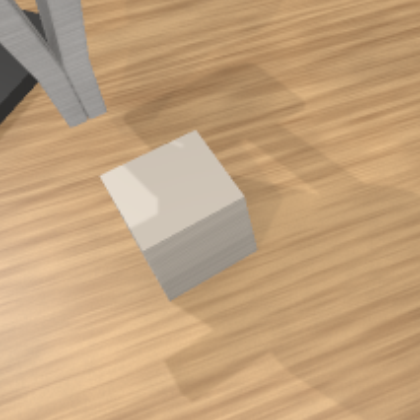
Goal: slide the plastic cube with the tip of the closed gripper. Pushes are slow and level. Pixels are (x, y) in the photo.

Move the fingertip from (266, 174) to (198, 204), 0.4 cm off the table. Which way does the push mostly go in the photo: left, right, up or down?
left

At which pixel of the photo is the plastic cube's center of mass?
(182, 215)

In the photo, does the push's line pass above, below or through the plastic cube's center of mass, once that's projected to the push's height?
Above it

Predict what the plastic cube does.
It slides, and turns counterclockwise by about 10° (seen from above).
